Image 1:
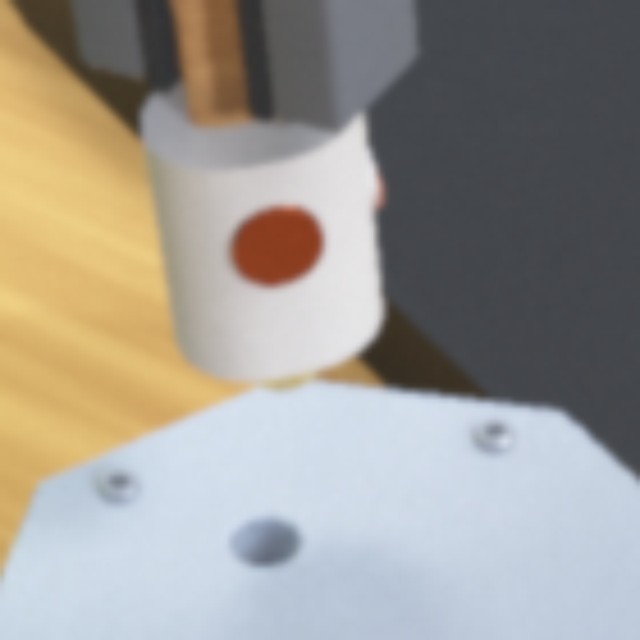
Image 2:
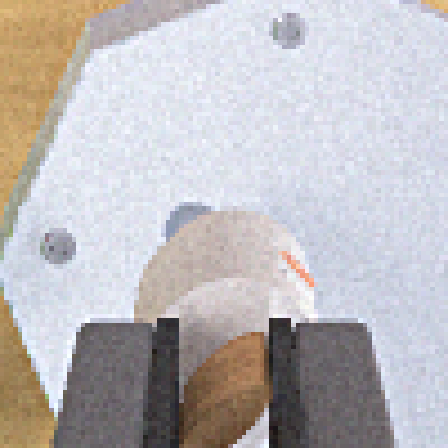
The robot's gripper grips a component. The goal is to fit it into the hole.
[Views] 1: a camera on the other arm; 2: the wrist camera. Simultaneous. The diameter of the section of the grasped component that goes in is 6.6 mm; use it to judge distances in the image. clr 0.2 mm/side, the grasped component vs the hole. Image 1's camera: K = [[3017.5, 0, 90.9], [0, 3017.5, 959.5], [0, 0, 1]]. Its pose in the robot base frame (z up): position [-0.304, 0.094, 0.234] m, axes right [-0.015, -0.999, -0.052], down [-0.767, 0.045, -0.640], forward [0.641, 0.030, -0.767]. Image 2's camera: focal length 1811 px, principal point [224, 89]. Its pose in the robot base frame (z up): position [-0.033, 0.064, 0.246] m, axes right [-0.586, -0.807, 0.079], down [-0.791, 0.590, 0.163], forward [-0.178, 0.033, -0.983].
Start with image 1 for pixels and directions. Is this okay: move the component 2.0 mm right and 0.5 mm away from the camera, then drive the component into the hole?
No. That move goes the wrong way. Tilt the component's back end 6 deg right, pivoting on its tip. Move the component 2.0 mm left and 0.5 mm away from the camera. Then push it straight in.
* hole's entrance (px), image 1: [264, 540]
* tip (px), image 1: [283, 369]
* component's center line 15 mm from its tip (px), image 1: [267, 237]
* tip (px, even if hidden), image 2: [222, 272]
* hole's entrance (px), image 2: [192, 231]
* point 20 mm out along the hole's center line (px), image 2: [204, 274]
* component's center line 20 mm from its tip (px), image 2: [223, 337]
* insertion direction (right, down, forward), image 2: [-0.08, -0.16, 0.98]
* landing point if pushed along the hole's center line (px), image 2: [208, 225]
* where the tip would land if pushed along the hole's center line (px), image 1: [284, 543]
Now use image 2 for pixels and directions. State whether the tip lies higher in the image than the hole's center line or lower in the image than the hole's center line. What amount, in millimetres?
0.6 mm higher
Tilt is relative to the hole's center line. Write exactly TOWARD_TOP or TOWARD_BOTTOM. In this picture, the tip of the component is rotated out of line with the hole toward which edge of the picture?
TOWARD_TOP
